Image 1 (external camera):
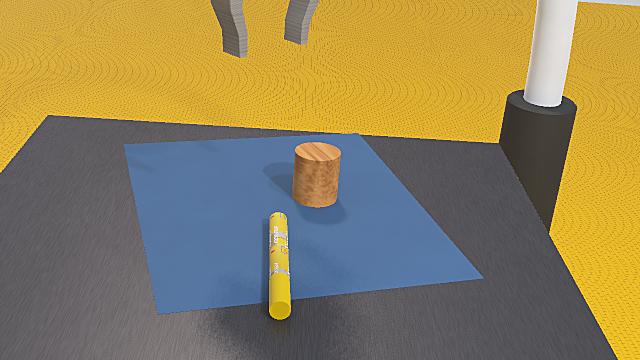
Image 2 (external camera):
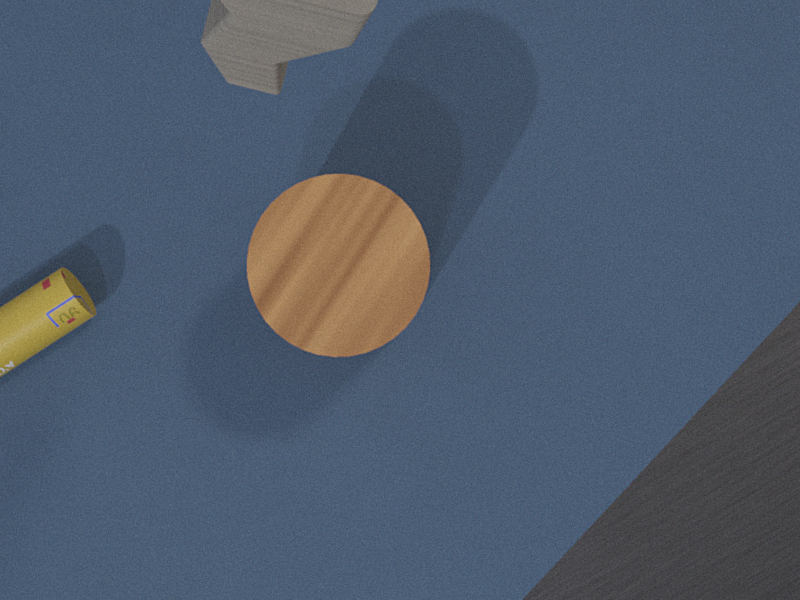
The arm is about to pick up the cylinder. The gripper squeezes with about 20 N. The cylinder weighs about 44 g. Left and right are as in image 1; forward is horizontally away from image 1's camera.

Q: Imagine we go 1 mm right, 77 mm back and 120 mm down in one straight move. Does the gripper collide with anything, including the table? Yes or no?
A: No
